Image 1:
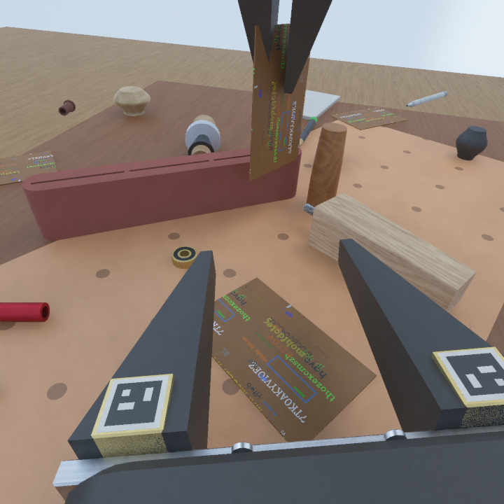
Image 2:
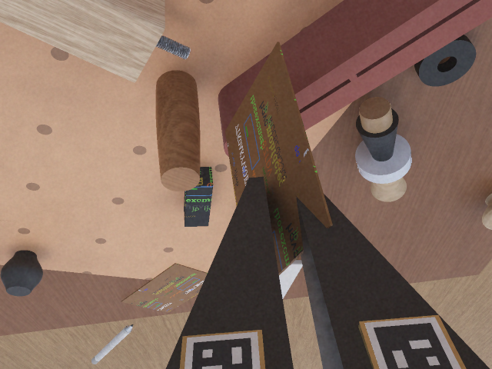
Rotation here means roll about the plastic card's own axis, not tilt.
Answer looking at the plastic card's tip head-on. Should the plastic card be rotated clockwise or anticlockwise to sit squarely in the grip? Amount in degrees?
Clockwise, 28 deg

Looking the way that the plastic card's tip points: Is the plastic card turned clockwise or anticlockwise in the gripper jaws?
Clockwise

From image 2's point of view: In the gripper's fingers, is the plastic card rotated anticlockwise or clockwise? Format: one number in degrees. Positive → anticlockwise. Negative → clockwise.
-28
